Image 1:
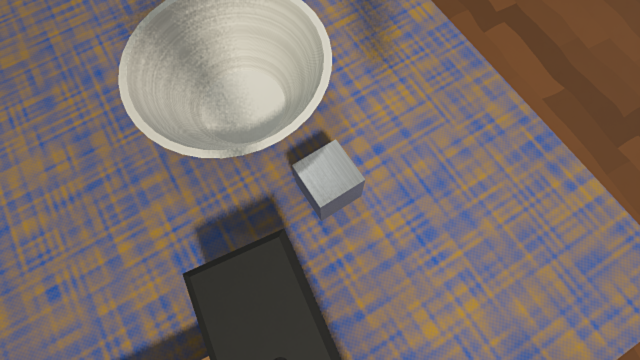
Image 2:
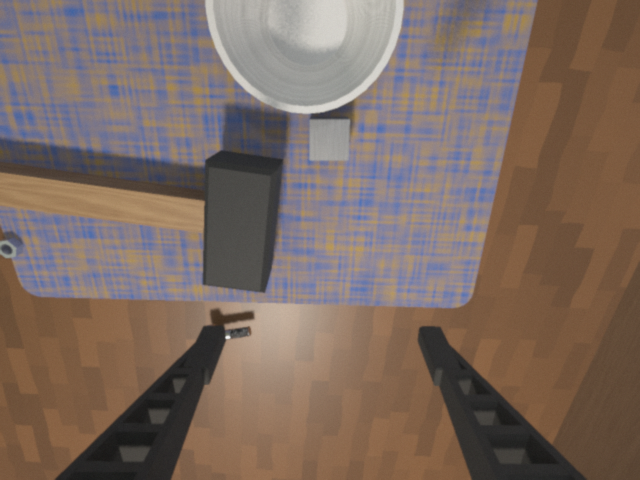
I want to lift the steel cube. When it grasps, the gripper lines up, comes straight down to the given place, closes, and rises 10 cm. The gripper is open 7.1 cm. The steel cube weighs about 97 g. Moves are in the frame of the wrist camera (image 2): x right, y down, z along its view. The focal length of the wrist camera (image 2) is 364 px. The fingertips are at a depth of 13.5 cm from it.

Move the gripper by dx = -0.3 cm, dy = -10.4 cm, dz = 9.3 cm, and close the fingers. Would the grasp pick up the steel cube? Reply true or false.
true
